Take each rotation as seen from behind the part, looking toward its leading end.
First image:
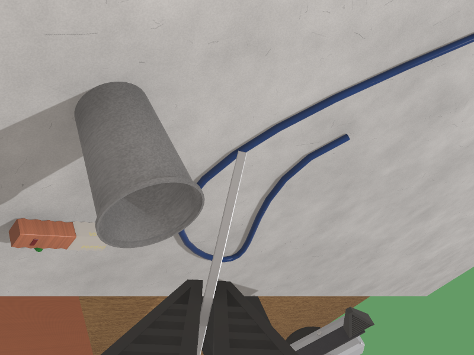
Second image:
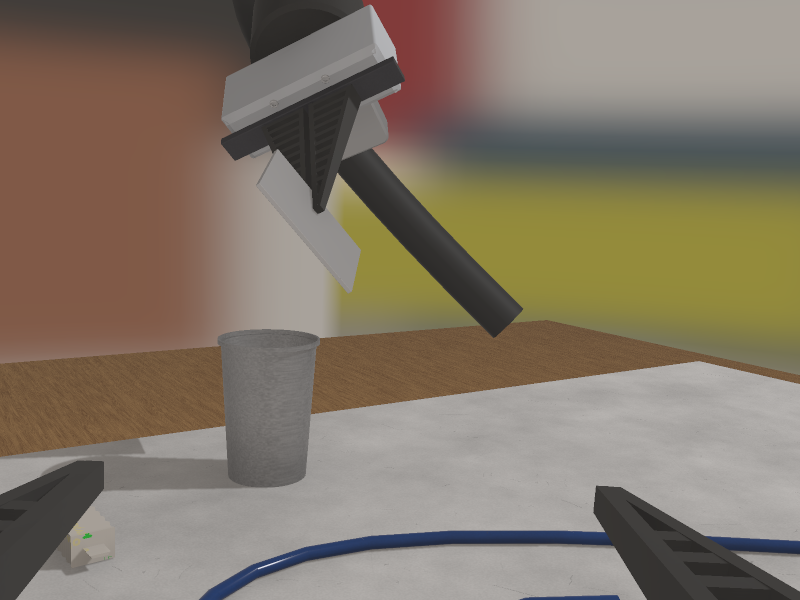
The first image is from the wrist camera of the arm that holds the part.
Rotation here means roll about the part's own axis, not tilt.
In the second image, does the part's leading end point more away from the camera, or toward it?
Toward
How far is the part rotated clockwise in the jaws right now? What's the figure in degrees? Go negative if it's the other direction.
10
